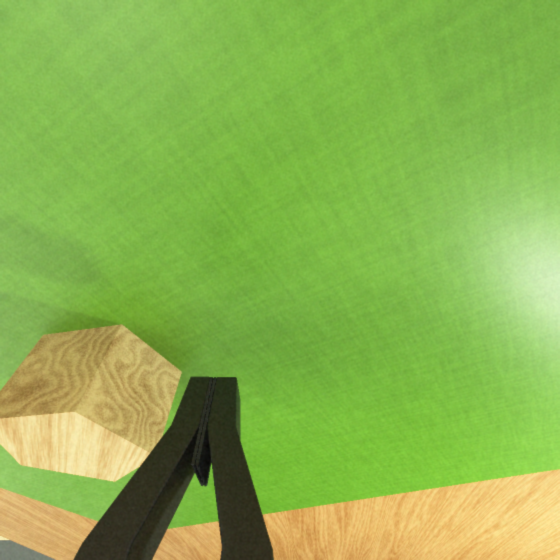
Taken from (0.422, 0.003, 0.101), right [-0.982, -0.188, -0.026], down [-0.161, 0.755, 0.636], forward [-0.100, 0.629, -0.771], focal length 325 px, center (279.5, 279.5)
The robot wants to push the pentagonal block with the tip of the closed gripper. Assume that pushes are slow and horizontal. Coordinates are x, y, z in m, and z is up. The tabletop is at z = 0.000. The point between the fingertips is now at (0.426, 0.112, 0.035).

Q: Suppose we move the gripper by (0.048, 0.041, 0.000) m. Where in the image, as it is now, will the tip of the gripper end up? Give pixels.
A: (97, 426)

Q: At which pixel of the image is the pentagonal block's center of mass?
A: (94, 403)

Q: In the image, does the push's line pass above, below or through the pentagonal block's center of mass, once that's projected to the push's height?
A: Through it

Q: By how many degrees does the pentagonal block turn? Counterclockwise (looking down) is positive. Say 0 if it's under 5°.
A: 0

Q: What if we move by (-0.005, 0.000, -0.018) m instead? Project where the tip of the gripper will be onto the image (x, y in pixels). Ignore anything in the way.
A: (237, 351)

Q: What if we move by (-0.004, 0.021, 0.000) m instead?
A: (222, 418)

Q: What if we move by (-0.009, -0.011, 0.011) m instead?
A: (239, 406)

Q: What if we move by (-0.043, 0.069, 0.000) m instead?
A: (291, 473)
